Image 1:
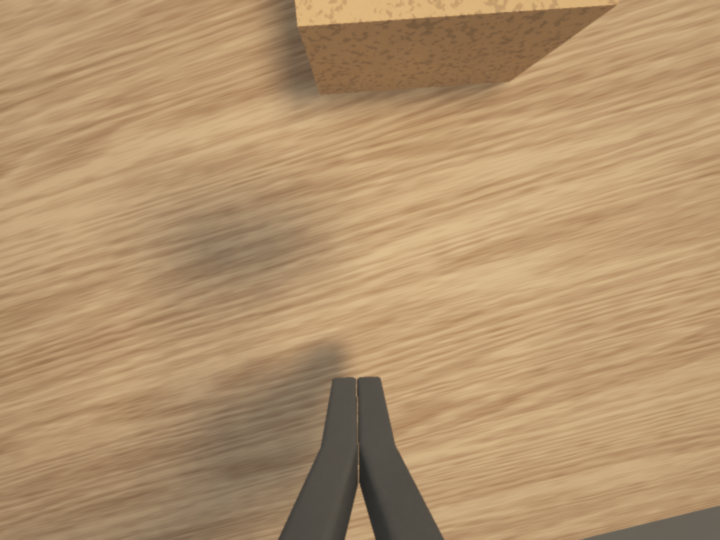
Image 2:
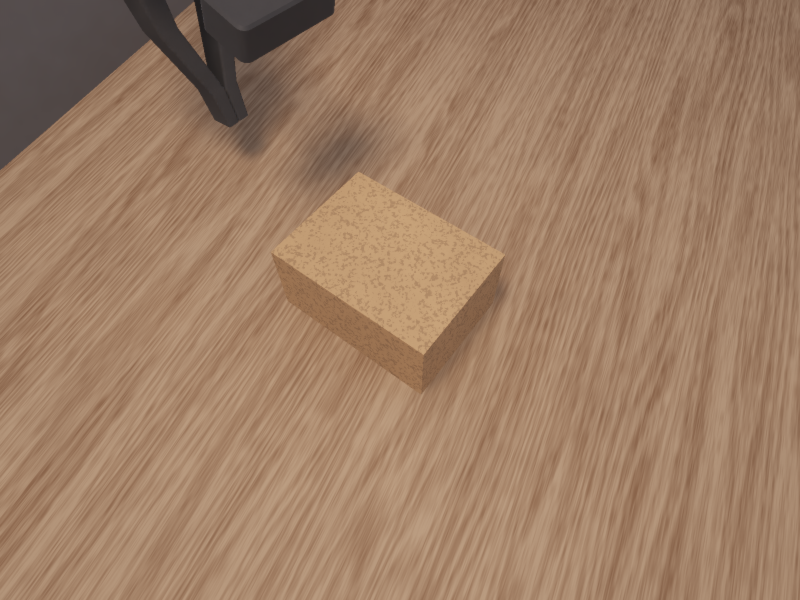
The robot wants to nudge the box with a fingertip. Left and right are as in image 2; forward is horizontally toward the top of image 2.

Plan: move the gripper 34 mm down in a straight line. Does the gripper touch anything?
No
